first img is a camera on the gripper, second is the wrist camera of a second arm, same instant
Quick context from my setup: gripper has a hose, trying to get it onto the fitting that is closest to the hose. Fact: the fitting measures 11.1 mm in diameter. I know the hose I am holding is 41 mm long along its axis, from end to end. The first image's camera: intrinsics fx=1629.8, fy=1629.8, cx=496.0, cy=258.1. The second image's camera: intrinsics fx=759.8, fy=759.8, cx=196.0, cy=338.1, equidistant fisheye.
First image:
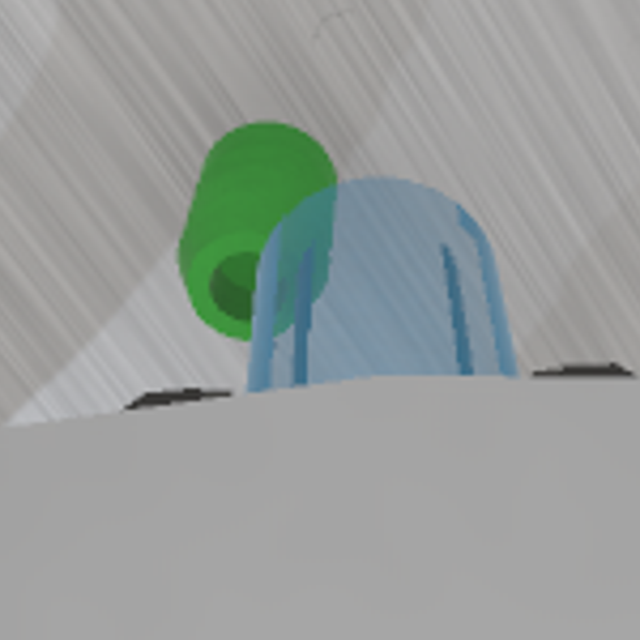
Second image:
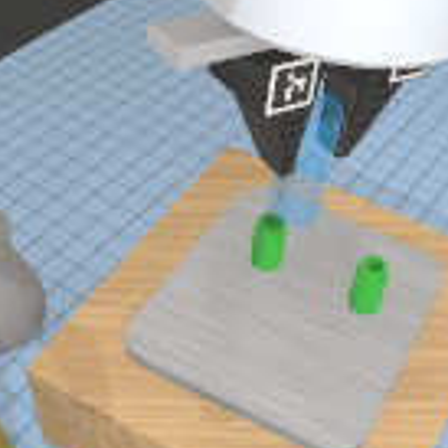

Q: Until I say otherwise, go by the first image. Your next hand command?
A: Tilt the hose's rear end 3° left, pivoting on its leading end. Move the hose 9 mm left and 2 mm away from the camera. Then guide it straight on.
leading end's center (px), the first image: (377, 286)
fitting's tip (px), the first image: (248, 287)
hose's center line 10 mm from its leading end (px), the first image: (381, 356)
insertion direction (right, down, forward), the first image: [-0.05, -0.44, 0.90]
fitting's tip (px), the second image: (271, 221)
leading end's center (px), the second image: (294, 210)
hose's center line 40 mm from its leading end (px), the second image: (314, 109)
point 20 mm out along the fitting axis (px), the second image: (277, 174)
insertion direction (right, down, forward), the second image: [-0.03, 0.61, 0.79]
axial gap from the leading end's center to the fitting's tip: 1 mm
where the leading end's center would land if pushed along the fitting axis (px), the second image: (293, 211)
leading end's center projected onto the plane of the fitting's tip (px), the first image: (378, 281)
